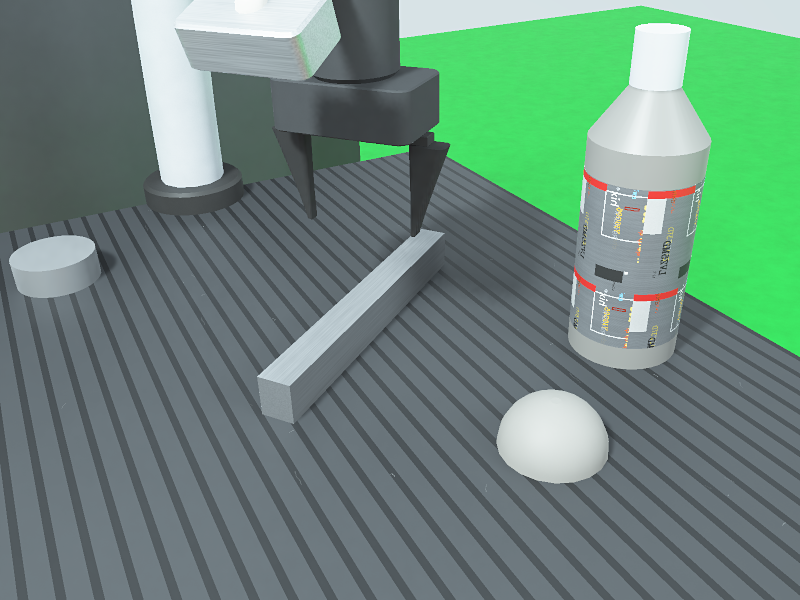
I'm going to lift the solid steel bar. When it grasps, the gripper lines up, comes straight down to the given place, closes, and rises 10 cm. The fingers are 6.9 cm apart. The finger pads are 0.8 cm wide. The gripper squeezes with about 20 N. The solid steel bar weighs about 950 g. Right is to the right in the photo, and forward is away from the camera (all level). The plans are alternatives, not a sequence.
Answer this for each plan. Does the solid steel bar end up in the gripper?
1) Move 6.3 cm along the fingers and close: No.
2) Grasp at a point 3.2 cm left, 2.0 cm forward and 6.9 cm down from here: No.
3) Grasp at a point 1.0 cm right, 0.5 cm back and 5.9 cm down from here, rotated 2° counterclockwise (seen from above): No.
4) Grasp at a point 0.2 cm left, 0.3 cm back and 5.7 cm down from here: No.
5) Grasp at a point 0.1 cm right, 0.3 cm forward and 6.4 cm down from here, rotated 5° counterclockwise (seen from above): Yes.
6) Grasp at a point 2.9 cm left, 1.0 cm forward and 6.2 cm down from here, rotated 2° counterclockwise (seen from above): No.
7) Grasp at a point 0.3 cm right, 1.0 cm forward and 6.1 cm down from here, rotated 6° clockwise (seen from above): Yes.
